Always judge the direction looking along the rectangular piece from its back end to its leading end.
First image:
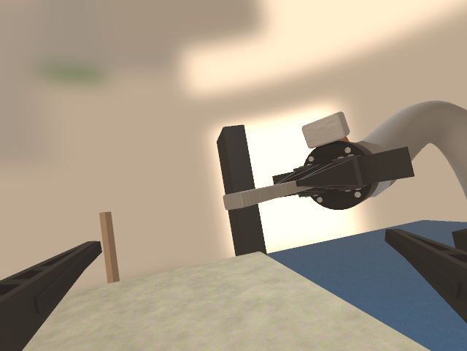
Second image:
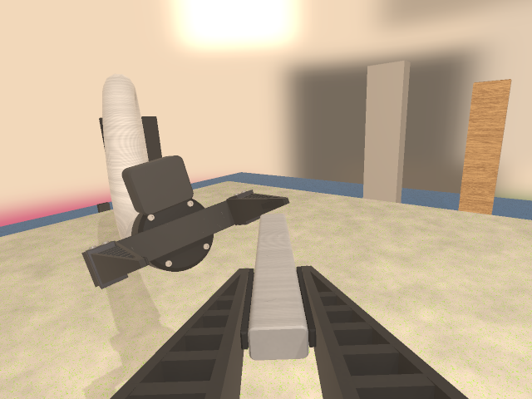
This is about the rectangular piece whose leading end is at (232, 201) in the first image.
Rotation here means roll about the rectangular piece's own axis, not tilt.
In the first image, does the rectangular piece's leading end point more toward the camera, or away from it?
toward
